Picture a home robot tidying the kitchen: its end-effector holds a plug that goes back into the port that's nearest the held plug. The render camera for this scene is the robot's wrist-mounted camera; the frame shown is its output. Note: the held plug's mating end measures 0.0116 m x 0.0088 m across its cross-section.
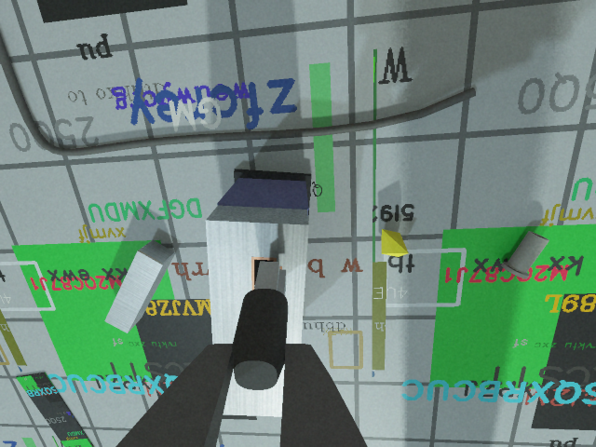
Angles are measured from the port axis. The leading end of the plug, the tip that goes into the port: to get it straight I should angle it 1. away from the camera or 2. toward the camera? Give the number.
1

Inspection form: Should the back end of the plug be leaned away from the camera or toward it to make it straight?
The back end should be leaned 9° toward the camera.

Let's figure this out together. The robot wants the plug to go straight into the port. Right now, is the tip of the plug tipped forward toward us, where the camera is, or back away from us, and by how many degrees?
Forward toward us, 9 degrees.

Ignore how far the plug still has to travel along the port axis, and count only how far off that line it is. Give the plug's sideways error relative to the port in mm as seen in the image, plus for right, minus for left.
+2.4 mm

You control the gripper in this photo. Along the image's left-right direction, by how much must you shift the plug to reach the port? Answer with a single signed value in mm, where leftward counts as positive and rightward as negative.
+2.4 mm

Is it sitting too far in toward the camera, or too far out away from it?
Too far in toward the camera

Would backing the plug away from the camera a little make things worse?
No

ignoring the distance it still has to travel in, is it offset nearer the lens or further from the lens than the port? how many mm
nearer the lens, 3.4 mm
